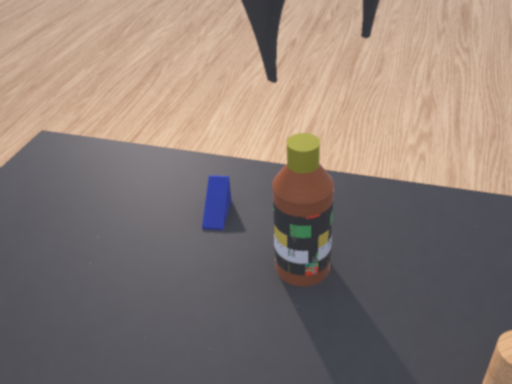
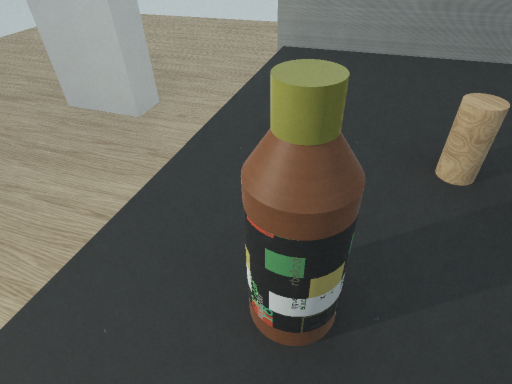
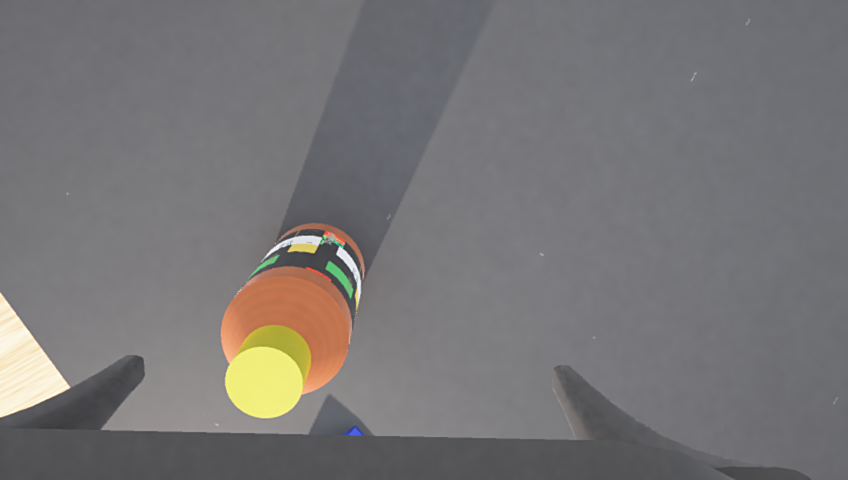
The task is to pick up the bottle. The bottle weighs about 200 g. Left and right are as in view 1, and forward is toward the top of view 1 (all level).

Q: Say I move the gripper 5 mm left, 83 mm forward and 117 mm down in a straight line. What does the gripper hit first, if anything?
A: Nothing
